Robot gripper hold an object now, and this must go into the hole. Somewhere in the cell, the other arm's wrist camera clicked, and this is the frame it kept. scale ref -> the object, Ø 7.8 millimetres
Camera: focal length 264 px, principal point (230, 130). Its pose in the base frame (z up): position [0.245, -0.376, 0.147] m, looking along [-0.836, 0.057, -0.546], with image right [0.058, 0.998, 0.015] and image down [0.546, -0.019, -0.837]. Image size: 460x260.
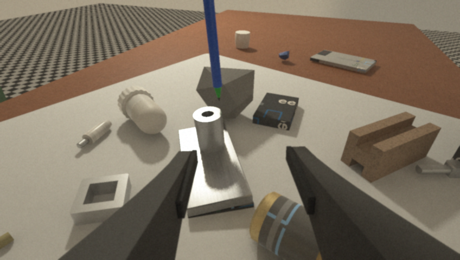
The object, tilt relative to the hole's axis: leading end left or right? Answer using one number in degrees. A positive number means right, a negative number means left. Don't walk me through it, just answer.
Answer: 0
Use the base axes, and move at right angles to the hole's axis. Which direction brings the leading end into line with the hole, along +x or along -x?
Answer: +x
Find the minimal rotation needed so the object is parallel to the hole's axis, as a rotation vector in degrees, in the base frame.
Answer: [0, 0, 0]
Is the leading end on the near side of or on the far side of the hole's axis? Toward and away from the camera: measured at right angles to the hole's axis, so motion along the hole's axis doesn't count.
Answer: Far side
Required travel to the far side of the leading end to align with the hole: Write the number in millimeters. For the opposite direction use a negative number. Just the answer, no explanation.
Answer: -18.3
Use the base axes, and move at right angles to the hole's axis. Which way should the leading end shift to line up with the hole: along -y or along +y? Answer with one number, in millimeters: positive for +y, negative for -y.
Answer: -9.8
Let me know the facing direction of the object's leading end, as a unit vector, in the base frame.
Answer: [-0.01, 0.09, -1.00]
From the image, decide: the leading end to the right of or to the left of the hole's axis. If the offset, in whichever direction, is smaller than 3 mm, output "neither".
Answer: Right
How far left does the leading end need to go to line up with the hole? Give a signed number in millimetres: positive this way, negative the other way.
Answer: 10.8
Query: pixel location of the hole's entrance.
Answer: (207, 113)
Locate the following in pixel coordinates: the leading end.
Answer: (219, 100)
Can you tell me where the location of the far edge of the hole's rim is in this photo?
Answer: (207, 110)
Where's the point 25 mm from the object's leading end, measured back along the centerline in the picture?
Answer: (216, 73)
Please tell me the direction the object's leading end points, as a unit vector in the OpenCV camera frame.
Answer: [0.07, 0.82, 0.56]
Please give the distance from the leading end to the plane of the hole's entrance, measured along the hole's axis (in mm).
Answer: 1.1
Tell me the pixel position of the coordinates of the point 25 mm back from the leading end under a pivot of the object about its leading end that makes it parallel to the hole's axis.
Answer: (216, 73)
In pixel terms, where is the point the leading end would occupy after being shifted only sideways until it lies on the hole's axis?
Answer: (207, 112)
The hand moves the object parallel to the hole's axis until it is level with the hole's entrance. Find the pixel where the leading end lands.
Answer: (219, 101)
